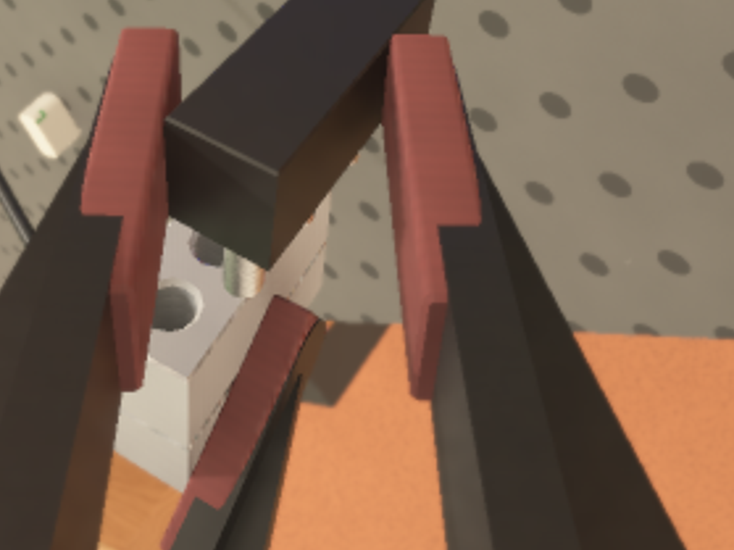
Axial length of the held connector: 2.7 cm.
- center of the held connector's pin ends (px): (295, 212)
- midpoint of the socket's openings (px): (218, 243)
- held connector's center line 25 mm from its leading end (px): (313, 57)
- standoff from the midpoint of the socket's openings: 17.9 mm
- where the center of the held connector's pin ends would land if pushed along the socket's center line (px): (287, 306)
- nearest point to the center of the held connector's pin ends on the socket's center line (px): (221, 150)
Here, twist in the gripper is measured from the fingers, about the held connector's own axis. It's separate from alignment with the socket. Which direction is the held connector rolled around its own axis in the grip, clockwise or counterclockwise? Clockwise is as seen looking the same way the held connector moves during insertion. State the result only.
clockwise
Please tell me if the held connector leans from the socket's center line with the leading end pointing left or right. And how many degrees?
left, 1.1°
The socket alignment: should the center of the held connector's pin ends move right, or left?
left
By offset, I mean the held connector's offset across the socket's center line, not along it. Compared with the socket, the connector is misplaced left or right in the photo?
Right
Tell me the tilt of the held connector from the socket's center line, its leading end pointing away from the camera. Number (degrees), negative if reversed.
+1.6
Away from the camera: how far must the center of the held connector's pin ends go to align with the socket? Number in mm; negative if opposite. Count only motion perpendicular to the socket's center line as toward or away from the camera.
+10.0
